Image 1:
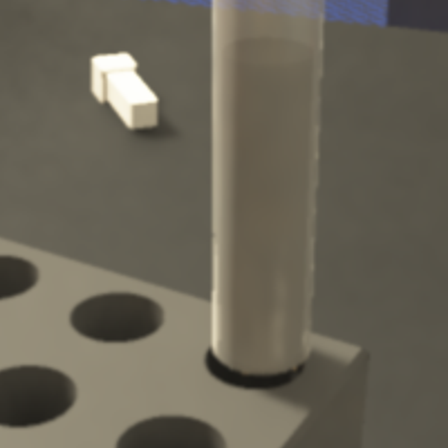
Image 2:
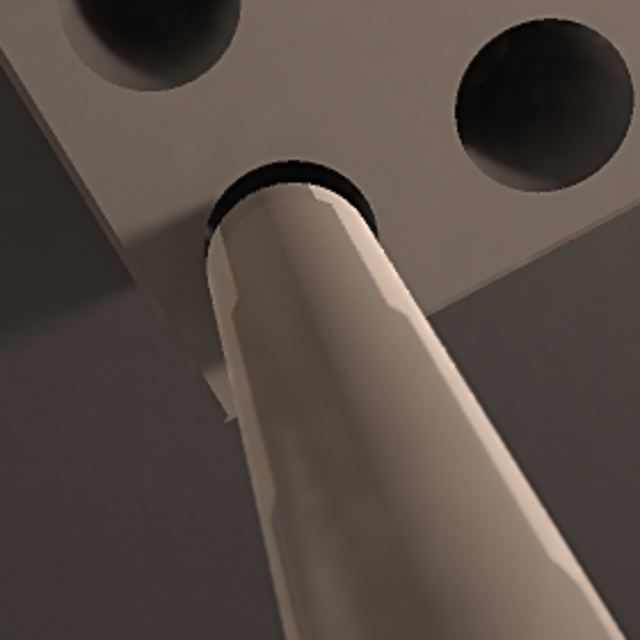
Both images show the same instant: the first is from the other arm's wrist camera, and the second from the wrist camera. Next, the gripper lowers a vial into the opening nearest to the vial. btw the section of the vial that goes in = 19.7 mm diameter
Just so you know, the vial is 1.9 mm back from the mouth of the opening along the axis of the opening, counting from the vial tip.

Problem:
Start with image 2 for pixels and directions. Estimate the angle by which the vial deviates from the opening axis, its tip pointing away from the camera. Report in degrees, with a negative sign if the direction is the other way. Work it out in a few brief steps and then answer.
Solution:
If it were straight, the vial would be seen about 21° from end-on
It's seen about 22° from end-on
Its tail end leans 22 - 21 = 1° away from the camera, so its tip points towards the camera
Answer: -1

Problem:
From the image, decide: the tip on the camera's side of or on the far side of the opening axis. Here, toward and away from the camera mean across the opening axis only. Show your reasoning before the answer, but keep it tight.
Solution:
Image 2: tip at [289, 261], opening at [291, 244]
Image 1: tip at [261, 351], opening at [254, 360]
Let g be the gap along the axis, d the offset away from image 2's camera, and s the offset to the right in image 2
s ≈ -0.7 mm
In image 2 it looks 1.8 mm out along the axis: 0.35 g + 0.94 d + 0.01 s = 1.8
In image 1 it looks 1.9 mm out along the axis: 0.83 g + 0.44 d + 0.35 s = 1.9
Solving: g = 2.0 mm, d = 1.2 mm
Answer: Far side

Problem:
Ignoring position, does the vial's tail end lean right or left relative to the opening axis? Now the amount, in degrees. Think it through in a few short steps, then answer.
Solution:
Tip at [289, 261]
50 mm back along its center line: [380, 484]
If it were straight, that would be at [355, 481]
The difference has a component of 22.9 px right
At about 12.73 px/mm, that's 22.9 / 12.73 = 1.8 mm
Its tail end leans asin(1.8 / 50) = 2° that way, so its tip points left
Answer: 2° right

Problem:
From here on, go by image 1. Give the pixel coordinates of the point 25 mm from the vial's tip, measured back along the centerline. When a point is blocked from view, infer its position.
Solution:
[263, 241]

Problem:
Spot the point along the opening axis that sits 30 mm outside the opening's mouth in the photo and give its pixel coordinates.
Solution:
[259, 231]

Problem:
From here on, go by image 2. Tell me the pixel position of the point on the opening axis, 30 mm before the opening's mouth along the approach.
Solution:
[324, 349]

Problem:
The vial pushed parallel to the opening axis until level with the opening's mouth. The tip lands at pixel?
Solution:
[288, 255]

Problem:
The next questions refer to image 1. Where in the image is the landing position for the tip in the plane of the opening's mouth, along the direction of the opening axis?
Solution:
[261, 359]
